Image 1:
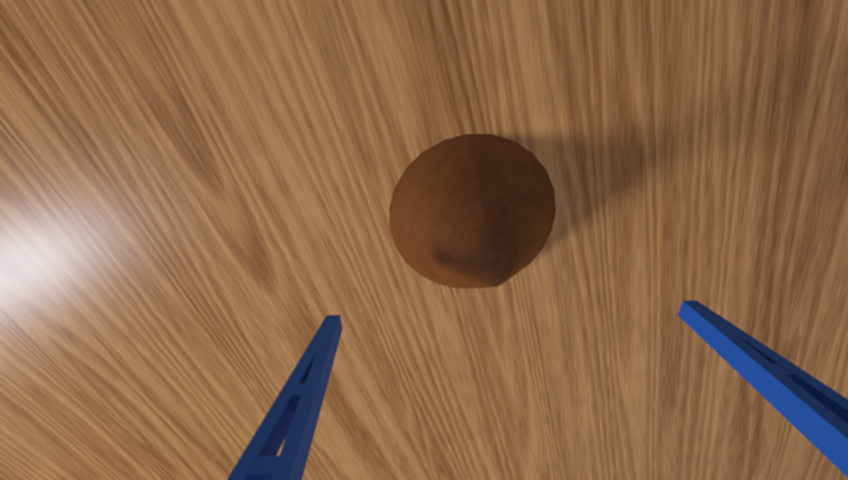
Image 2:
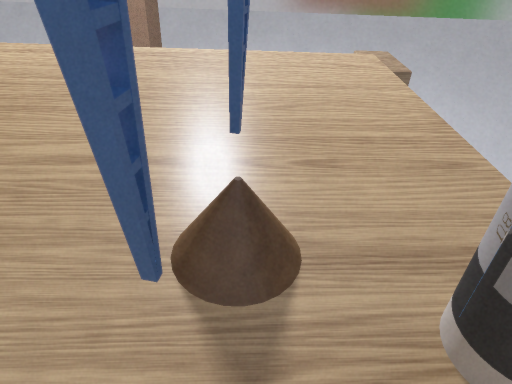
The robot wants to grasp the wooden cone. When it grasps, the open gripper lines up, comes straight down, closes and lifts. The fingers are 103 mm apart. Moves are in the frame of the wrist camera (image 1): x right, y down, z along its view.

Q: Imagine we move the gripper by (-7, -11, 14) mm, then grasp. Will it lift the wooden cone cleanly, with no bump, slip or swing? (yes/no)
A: no

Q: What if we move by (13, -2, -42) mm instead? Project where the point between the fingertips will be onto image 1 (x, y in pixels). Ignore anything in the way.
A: (641, 353)

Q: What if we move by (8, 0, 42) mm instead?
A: (505, 293)

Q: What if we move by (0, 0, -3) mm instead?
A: (514, 317)
